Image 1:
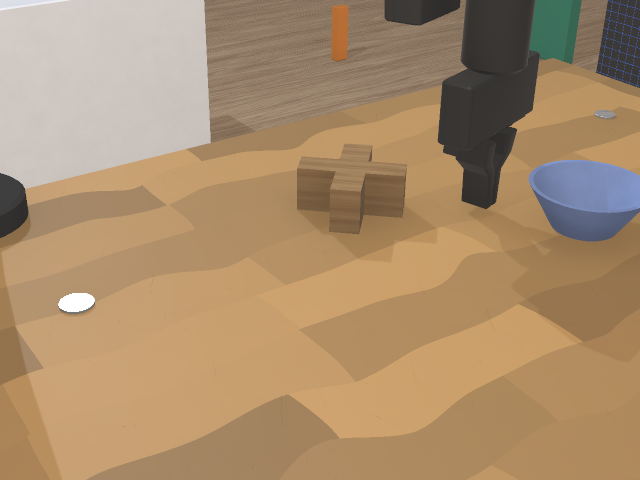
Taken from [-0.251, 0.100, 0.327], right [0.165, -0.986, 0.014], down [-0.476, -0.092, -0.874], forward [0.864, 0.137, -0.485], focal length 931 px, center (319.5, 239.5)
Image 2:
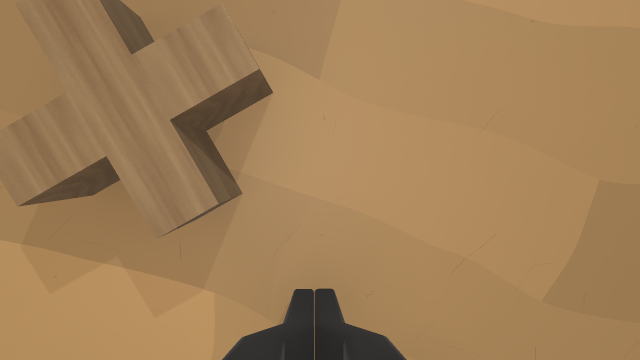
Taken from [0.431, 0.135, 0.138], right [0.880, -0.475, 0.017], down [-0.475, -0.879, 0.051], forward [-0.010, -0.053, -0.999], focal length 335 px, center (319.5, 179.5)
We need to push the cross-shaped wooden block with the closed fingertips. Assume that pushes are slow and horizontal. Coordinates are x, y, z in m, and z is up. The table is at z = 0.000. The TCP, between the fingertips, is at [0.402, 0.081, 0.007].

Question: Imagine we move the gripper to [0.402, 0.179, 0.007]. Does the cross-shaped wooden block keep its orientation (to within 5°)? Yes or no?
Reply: No
